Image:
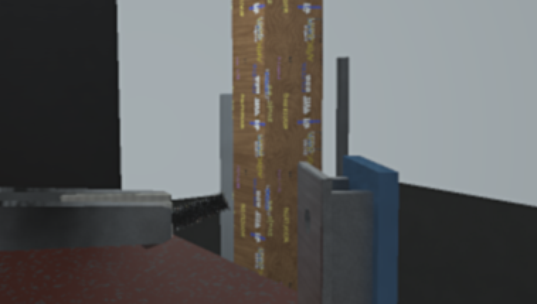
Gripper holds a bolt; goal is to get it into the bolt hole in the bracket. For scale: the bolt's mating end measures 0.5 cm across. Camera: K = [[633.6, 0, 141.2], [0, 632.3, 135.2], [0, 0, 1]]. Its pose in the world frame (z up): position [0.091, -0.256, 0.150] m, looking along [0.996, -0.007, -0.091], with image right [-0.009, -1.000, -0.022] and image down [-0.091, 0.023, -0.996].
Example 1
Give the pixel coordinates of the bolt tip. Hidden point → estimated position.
(226, 199)
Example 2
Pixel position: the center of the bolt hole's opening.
(307, 220)
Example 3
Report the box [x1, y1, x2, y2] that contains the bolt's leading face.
[222, 189, 230, 210]
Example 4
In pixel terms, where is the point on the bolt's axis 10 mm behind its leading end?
(184, 216)
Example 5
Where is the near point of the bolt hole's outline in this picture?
(310, 220)
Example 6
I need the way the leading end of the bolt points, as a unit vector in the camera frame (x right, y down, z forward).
[0.92, -0.37, -0.11]
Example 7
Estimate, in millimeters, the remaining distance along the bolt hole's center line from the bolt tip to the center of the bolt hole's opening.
19.0 mm
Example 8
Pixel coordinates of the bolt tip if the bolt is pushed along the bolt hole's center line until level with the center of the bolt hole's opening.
(314, 198)
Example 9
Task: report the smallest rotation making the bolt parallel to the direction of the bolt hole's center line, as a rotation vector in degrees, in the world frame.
[21, -1, 2]
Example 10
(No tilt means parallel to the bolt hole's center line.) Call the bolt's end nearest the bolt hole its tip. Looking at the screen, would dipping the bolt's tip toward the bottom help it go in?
Yes
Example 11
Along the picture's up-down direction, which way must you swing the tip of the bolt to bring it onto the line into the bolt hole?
Downward
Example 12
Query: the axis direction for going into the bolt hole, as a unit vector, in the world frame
[-0.06, -1.00, 0.00]
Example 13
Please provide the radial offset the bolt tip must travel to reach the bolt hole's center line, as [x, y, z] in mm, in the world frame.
[6.8, -0.4, -6.4]
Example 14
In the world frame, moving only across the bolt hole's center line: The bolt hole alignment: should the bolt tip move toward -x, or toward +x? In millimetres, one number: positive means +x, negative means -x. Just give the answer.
6.8
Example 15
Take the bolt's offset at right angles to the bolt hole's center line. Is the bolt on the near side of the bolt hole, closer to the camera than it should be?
Yes
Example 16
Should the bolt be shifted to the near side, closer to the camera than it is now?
No
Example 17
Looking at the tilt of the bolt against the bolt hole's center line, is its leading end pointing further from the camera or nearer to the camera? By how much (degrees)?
nearer, 6.5 deg
